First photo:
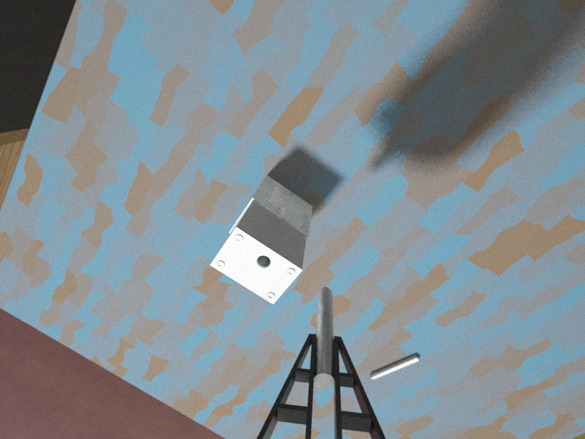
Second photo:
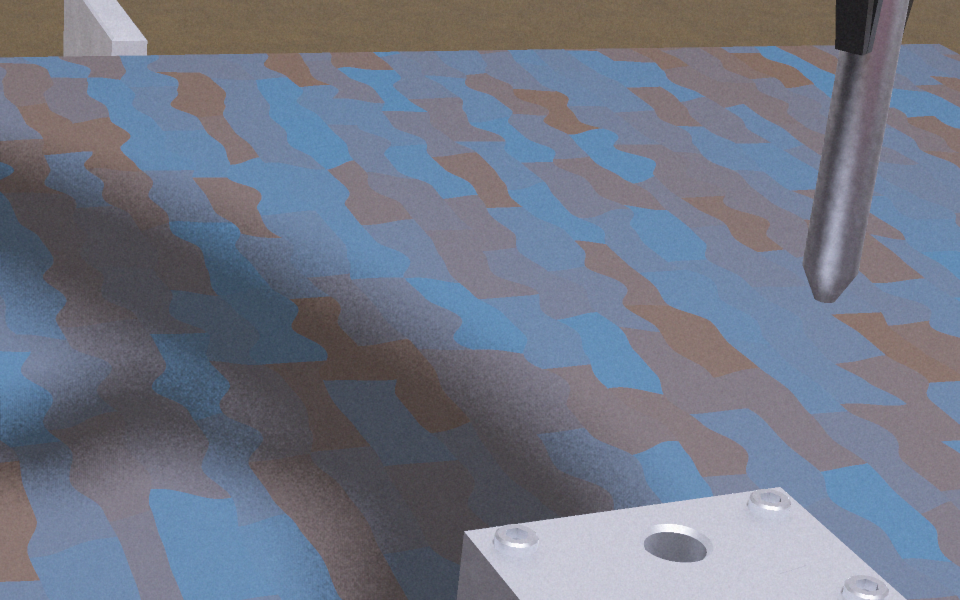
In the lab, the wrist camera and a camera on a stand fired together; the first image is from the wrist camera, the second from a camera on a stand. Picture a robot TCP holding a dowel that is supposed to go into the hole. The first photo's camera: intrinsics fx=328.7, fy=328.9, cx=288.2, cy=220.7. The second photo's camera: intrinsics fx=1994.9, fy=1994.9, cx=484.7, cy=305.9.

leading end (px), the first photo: (325, 288)
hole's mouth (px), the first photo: (263, 261)
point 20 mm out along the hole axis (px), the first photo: (257, 278)
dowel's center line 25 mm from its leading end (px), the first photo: (325, 316)
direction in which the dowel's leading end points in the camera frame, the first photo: [0.11, -0.40, 0.91]
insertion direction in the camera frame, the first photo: [0.11, -0.40, 0.91]
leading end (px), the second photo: (824, 298)
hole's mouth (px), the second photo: (676, 542)
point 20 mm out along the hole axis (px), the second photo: (695, 418)
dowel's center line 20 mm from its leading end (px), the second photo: (846, 177)
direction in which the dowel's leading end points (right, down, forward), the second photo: [-0.10, 0.91, 0.40]
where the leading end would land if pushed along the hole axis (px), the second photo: (798, 442)
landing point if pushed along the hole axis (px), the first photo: (326, 266)
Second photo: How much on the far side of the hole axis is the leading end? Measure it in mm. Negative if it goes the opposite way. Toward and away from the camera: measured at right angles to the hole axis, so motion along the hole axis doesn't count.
39.3
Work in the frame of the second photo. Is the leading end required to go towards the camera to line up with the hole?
yes
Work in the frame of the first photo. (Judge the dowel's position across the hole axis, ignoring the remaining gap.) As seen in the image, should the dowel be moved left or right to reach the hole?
Left
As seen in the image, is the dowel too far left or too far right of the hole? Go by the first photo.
Too far right
